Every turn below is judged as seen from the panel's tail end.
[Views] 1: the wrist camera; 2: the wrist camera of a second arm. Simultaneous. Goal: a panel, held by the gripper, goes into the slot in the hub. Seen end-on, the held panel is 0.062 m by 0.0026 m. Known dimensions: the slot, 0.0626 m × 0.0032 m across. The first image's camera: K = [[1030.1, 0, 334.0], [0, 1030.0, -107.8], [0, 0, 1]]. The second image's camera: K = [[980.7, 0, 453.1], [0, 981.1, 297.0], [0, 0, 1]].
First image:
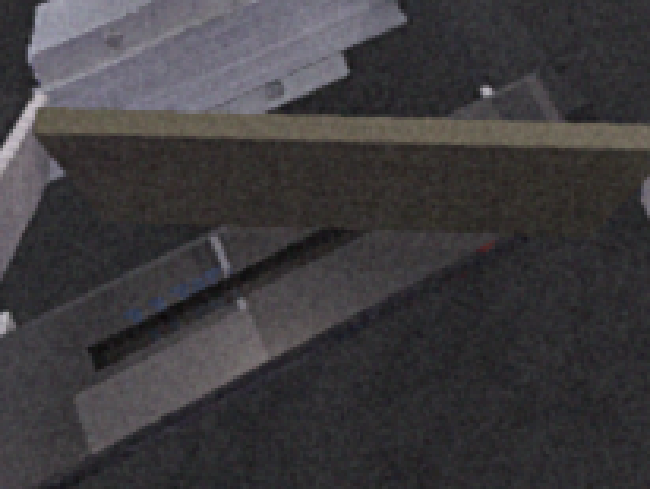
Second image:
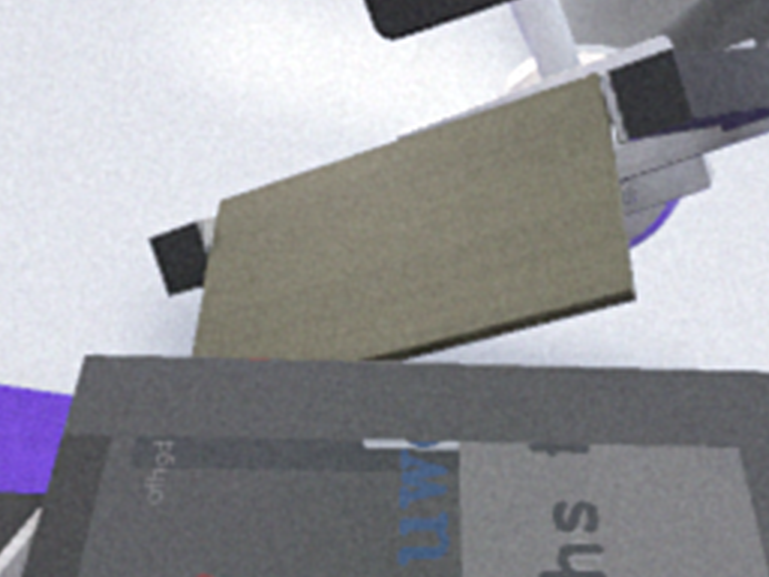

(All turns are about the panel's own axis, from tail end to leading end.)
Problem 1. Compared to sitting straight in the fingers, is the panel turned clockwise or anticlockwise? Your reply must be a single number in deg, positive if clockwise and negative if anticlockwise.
0
